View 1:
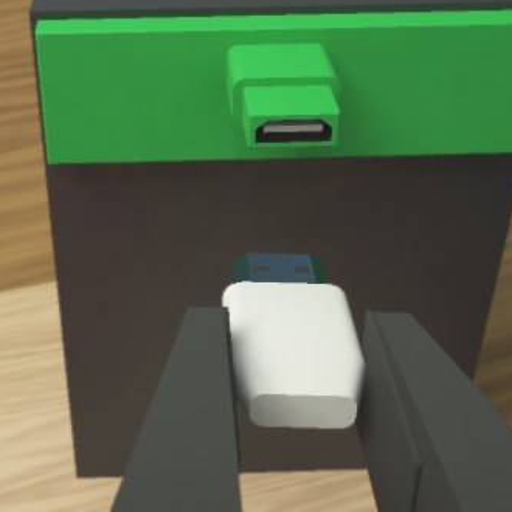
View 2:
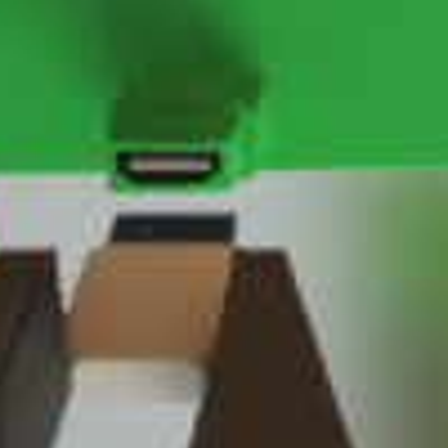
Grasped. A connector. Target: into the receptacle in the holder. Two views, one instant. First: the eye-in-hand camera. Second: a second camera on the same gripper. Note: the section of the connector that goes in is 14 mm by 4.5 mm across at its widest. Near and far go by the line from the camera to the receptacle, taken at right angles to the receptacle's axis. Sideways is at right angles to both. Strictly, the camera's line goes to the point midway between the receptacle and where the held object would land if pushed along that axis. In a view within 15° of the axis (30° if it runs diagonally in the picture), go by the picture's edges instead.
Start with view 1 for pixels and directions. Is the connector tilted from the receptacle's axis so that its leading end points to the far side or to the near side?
far side
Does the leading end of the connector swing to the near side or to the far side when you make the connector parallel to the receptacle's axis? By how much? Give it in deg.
near side, 8 degrees
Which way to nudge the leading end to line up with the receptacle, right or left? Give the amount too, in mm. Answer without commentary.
right, 8.3 mm
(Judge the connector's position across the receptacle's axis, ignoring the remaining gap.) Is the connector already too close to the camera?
No
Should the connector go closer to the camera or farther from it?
Closer
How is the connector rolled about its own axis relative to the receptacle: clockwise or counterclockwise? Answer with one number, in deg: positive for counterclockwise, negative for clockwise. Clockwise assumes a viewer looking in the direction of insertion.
-2
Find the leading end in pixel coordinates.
[277, 265]
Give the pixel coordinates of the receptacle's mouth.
[293, 130]
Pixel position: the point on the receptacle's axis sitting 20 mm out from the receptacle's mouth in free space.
[312, 197]
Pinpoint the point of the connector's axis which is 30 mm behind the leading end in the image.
[302, 409]
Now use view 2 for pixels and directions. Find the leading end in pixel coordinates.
[177, 228]
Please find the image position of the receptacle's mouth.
[168, 167]
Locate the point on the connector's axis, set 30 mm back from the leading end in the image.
[138, 381]
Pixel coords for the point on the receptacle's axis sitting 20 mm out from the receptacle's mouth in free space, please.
[138, 223]
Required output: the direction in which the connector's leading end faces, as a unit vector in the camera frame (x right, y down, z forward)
[0.00, -0.45, 0.89]
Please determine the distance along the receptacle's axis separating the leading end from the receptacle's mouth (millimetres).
31.6 mm
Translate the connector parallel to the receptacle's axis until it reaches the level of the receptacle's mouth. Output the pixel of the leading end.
[220, 138]
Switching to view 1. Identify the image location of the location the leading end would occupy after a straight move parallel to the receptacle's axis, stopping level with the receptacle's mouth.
[253, 149]
